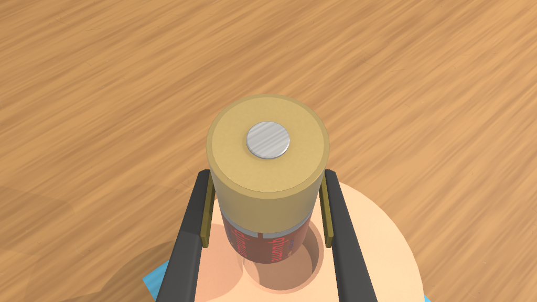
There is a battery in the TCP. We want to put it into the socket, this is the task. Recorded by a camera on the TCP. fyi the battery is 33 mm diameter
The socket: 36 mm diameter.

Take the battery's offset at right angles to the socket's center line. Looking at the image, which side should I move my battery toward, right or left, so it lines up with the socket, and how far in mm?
Right, 6.5 mm

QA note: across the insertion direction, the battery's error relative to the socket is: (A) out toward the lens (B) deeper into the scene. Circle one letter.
B

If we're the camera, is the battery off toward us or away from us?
away from us

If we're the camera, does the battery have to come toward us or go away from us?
toward us
